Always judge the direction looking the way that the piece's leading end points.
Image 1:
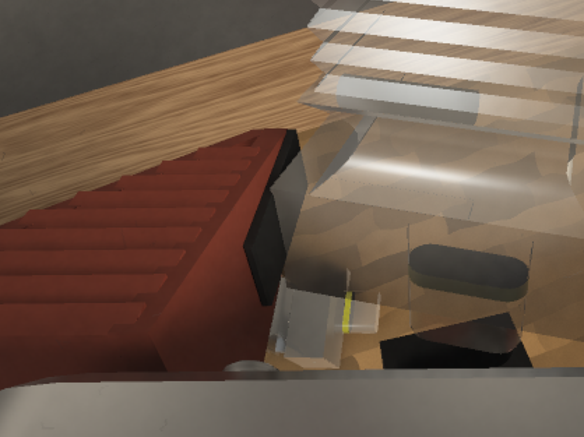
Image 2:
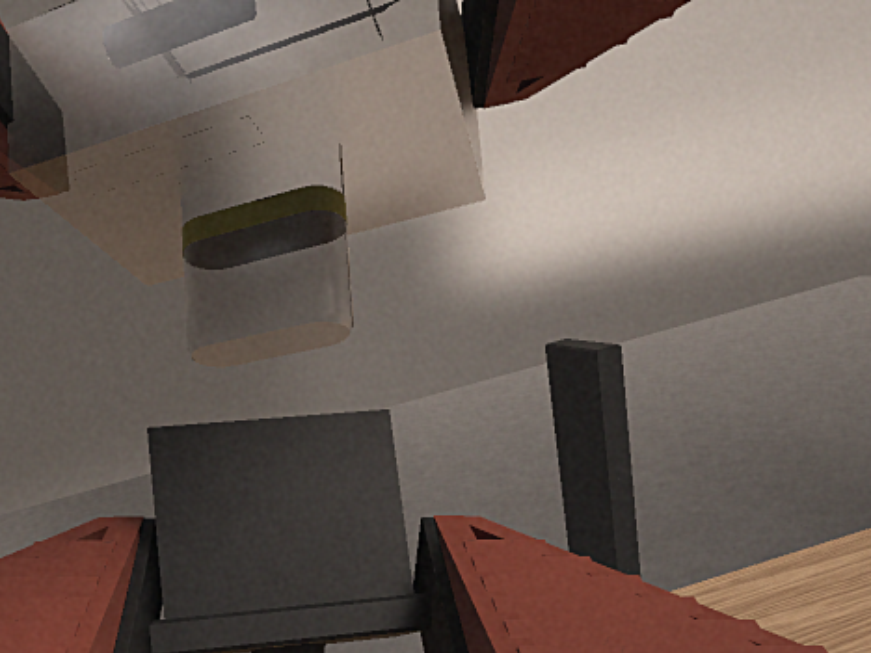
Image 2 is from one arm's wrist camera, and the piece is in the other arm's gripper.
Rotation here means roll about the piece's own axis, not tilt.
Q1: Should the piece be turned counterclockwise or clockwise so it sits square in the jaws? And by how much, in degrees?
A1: counterclockwise, 12 deg
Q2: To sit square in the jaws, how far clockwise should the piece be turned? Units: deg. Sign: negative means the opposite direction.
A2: -12
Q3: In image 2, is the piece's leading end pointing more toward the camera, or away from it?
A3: toward
